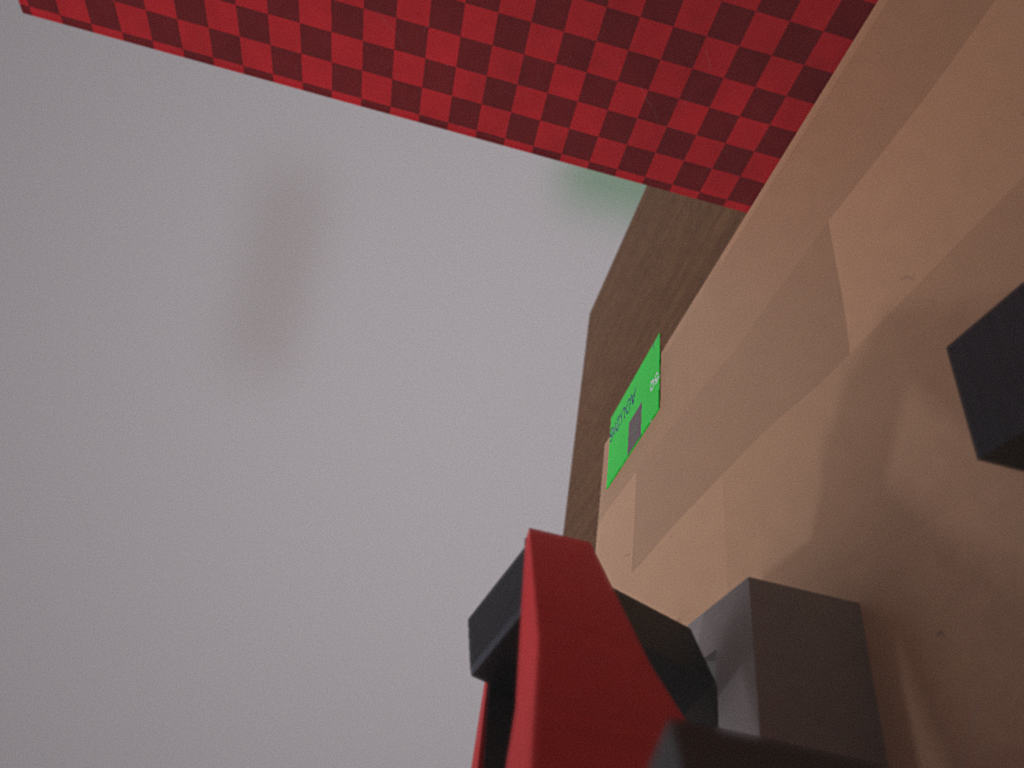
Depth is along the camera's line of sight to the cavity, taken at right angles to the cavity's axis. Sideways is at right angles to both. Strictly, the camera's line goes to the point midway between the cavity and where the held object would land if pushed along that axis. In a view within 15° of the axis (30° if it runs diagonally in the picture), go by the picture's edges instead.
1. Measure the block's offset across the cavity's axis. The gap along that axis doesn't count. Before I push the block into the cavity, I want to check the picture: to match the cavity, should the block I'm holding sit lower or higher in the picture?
lower

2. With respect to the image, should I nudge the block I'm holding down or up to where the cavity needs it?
down

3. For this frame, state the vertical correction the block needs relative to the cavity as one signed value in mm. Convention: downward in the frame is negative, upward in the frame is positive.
-1 mm

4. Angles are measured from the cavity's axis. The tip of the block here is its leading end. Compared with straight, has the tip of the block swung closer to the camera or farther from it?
farther

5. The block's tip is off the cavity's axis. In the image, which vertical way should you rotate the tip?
Up

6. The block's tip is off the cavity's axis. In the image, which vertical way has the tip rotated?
Down

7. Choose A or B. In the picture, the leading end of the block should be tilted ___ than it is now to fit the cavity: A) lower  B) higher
B

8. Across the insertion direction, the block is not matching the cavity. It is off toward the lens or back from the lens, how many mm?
Toward the lens, 10 mm.

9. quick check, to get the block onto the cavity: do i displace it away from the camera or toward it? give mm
away from the camera, 10 mm

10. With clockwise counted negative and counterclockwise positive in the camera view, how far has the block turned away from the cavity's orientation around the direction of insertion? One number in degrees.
+32°

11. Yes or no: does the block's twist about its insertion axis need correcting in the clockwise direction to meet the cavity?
Yes
